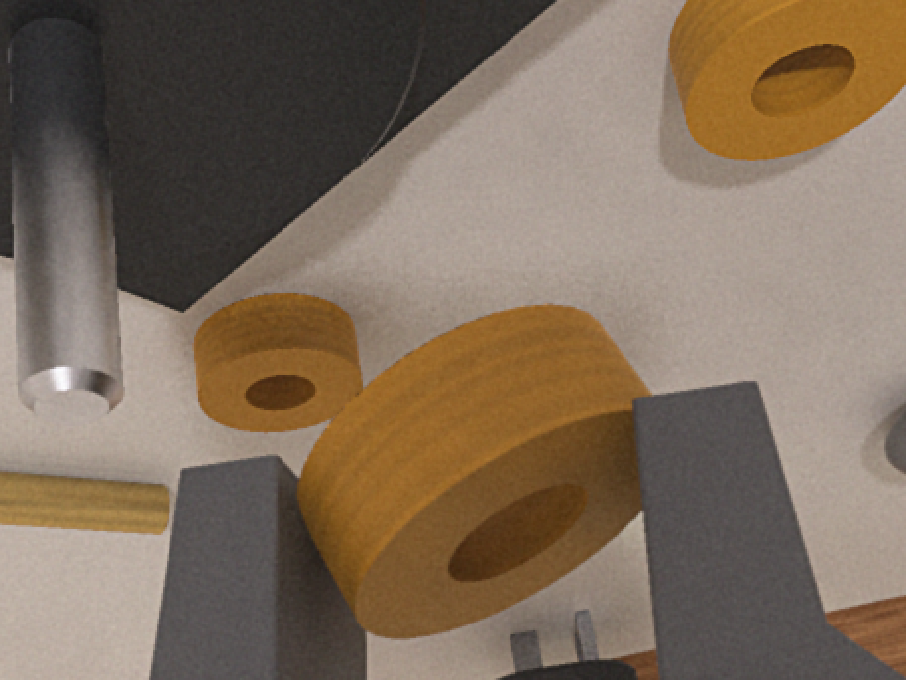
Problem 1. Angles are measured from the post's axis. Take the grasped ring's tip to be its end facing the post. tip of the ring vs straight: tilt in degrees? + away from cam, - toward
+6°
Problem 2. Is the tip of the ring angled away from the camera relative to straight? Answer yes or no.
yes
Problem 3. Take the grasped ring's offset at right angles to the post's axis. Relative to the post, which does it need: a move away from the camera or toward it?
away
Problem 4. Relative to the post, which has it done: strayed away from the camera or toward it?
toward
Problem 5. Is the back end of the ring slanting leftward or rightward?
It slants rightward.
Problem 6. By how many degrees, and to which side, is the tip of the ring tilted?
19° to the left
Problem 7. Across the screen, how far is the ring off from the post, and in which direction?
29.1 mm to the right
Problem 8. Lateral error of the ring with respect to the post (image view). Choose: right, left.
Right
